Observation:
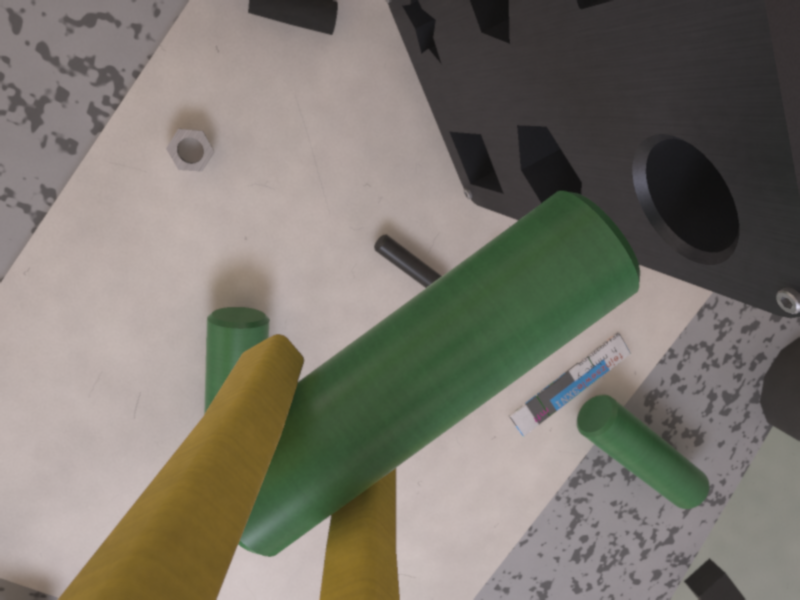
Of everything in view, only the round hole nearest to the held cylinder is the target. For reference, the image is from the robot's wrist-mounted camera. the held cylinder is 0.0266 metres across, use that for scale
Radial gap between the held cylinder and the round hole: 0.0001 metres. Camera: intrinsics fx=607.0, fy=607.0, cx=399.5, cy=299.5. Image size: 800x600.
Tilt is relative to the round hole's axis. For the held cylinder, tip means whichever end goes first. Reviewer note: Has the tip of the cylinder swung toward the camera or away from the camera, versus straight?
The tip has swung 7° toward the camera.
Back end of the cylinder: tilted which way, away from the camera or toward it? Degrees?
Away from the camera, 7°
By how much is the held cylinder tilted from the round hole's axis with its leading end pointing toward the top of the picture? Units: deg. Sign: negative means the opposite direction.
7
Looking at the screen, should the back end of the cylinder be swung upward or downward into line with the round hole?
upward
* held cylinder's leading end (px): (602, 237)
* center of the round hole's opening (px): (681, 201)
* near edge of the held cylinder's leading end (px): (619, 228)
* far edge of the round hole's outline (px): (651, 217)
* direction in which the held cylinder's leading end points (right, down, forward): [0.81, -0.59, -0.01]
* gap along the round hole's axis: 19.5 mm
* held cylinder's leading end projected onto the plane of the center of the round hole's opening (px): (679, 194)
